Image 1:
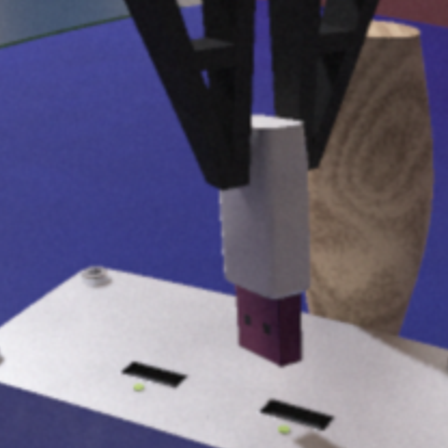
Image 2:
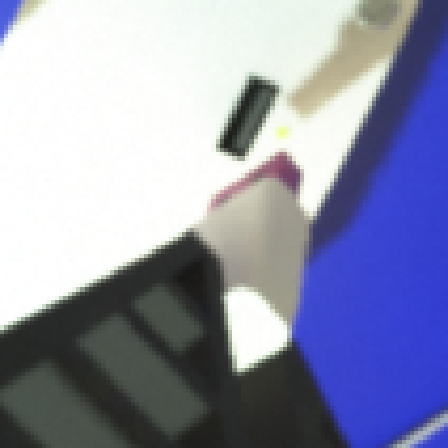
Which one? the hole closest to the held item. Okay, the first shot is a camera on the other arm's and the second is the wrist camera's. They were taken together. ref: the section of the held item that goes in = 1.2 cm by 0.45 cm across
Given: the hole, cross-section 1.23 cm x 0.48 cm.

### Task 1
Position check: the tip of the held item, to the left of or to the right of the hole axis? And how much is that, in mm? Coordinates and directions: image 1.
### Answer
5 mm left
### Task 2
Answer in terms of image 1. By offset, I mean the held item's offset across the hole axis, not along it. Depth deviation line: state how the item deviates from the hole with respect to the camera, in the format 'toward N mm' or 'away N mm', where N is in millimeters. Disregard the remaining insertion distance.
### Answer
toward 1 mm
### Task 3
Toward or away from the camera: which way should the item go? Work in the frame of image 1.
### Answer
Away from the camera
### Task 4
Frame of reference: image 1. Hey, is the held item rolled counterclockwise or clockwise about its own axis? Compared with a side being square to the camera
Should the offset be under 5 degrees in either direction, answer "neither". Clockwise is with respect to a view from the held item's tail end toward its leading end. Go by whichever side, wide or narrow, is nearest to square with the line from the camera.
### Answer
Counterclockwise
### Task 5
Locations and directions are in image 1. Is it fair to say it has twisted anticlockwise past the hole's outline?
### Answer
No
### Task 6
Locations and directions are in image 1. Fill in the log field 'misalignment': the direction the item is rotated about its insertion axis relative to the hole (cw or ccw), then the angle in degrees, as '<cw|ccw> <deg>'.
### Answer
cw 28
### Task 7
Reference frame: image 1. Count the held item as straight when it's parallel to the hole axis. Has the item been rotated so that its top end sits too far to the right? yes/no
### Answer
no
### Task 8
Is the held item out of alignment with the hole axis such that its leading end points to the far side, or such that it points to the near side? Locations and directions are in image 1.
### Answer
Near side
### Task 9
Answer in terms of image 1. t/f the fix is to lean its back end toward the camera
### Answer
true
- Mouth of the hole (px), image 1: x=296, y=414
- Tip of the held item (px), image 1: x=269, y=353
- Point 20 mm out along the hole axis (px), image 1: x=300, y=311
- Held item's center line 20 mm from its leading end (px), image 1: x=265, y=235
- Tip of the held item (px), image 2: x=257, y=184
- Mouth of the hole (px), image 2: x=247, y=118
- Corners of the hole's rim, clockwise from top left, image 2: x=250, y=73, x=282, y=86, x=244, y=163, x=212, y=150
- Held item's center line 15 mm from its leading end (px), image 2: x=243, y=237
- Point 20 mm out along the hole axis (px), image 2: x=250, y=171
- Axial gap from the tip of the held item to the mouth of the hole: 13 mm
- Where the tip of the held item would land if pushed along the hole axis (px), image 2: x=254, y=150
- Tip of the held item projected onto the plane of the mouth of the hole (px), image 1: x=269, y=417
